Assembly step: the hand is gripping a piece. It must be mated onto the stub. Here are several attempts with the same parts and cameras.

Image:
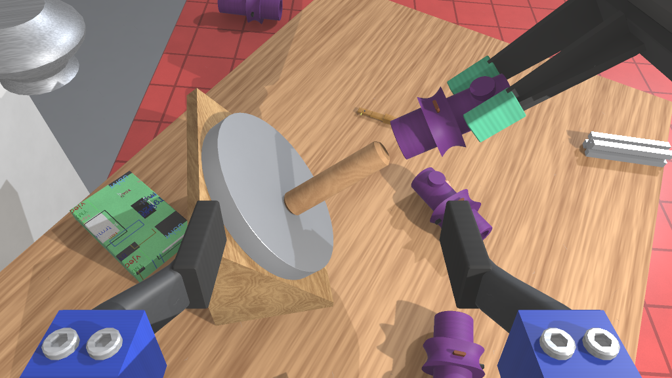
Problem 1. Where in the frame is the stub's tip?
(384, 151)

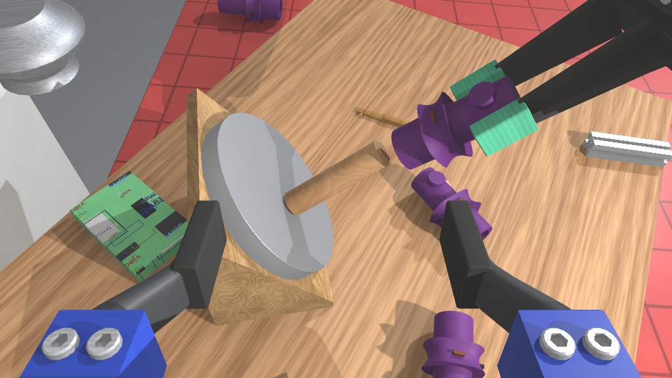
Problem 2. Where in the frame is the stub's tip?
(384, 151)

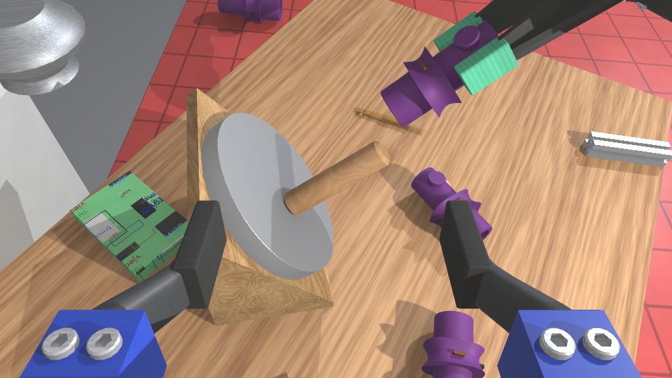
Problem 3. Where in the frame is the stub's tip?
(384, 151)

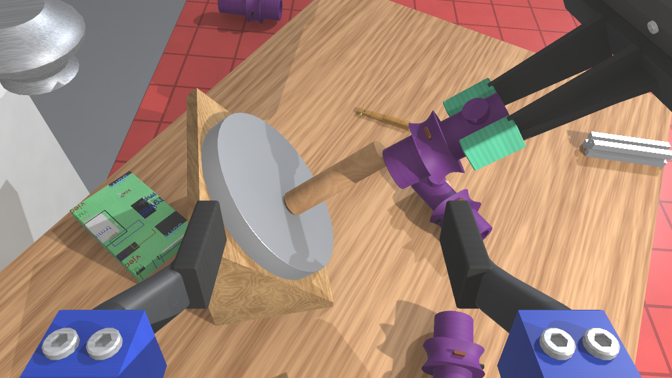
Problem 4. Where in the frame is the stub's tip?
(384, 151)

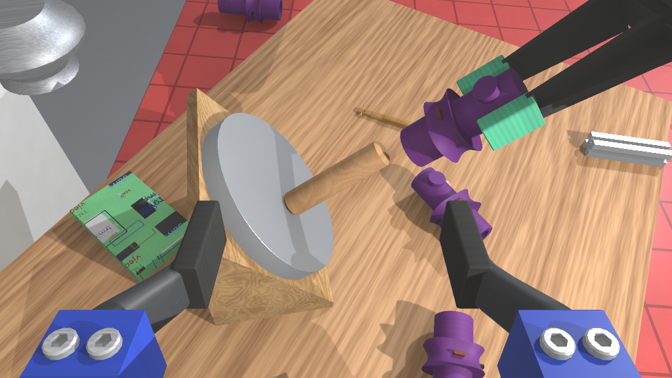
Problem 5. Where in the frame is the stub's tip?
(384, 151)

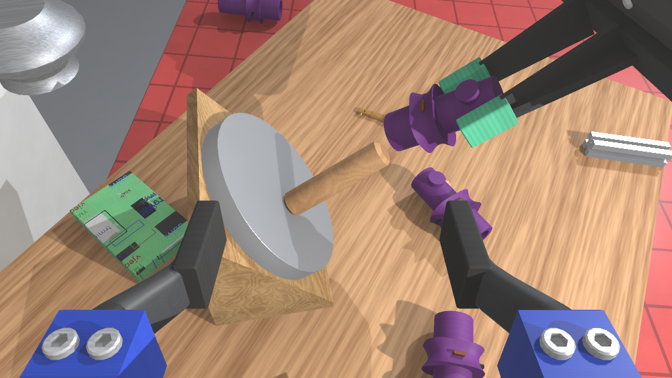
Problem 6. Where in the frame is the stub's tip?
(384, 151)

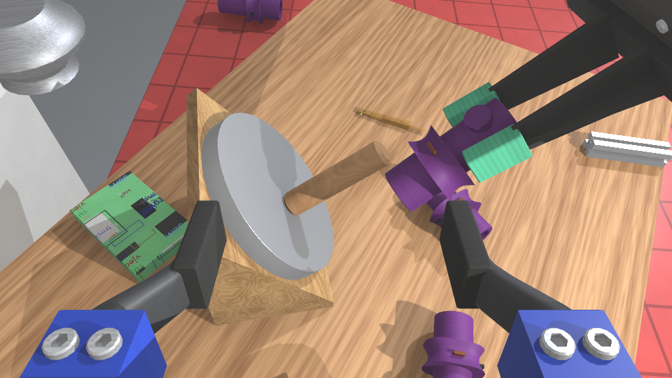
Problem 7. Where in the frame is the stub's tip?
(384, 151)

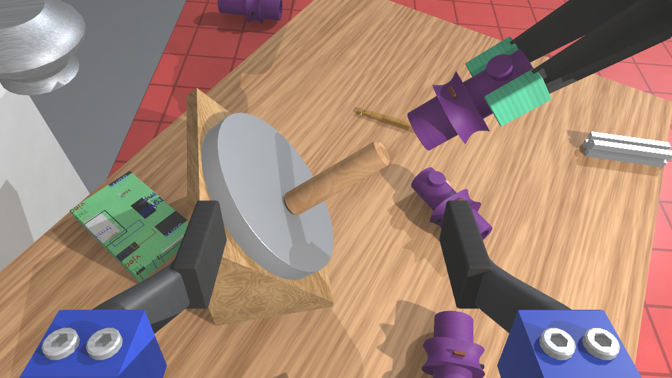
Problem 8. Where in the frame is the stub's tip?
(384, 151)
